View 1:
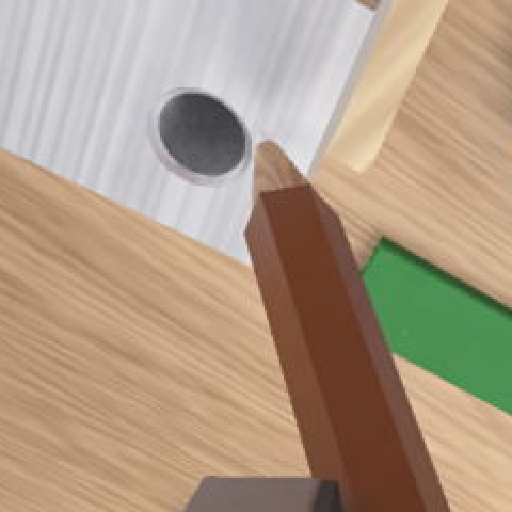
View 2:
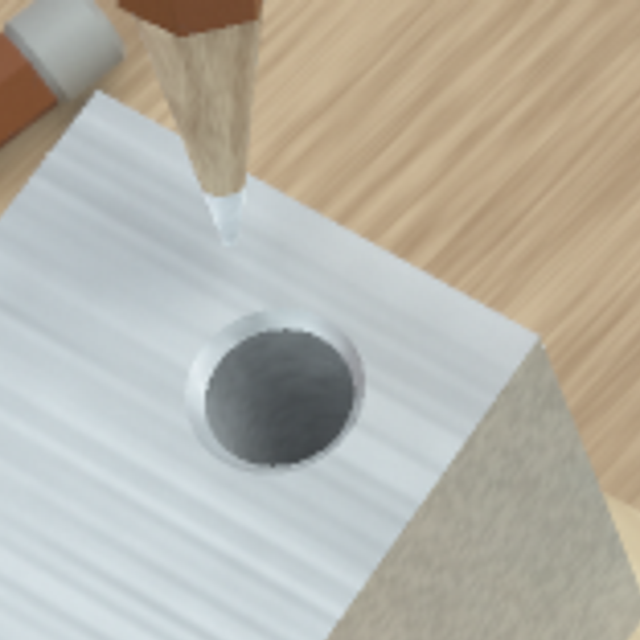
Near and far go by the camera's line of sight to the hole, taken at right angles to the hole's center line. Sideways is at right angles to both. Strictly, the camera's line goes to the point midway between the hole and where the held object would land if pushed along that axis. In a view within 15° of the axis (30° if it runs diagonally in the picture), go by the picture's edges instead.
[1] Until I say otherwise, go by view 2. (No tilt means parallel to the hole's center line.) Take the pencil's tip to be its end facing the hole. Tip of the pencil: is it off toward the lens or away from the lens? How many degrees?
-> Toward the lens, 16°

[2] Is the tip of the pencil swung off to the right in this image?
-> No.

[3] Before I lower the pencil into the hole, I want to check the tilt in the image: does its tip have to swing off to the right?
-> Yes

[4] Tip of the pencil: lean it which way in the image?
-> Right

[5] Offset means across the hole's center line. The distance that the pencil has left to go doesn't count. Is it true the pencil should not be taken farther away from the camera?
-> Yes
